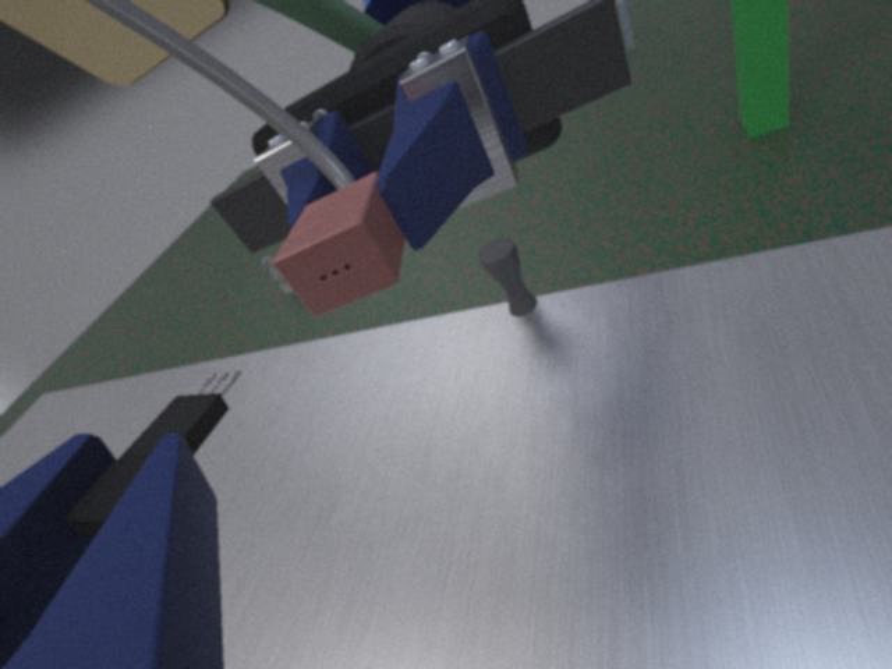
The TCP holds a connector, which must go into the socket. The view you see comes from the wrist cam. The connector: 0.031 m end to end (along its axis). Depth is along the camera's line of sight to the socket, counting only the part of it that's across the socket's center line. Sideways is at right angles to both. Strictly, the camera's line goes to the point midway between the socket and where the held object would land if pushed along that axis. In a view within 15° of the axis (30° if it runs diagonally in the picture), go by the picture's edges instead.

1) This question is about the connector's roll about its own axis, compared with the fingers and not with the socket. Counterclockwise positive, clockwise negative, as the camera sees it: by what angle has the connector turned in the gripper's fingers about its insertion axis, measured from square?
11°
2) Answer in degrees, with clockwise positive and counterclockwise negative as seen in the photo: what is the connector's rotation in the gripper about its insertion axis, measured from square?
-11°
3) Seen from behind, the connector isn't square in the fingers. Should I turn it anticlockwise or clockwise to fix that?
clockwise
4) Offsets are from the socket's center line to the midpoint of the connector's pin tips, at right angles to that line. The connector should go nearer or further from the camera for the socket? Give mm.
Nearer, 23.4 mm.
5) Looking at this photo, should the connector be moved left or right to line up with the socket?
It should be moved right.
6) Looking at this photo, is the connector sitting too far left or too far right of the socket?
It's sitting too far left.
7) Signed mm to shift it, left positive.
-9.3 mm
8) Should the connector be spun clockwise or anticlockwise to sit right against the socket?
anticlockwise
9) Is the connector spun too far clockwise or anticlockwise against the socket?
clockwise
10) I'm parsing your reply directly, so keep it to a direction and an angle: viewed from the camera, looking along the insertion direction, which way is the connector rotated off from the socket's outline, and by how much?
clockwise 13°
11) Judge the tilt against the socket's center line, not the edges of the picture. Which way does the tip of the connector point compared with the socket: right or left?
Right
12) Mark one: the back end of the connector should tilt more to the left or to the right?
right
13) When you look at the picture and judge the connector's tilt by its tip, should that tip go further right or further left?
The tip should go further left.
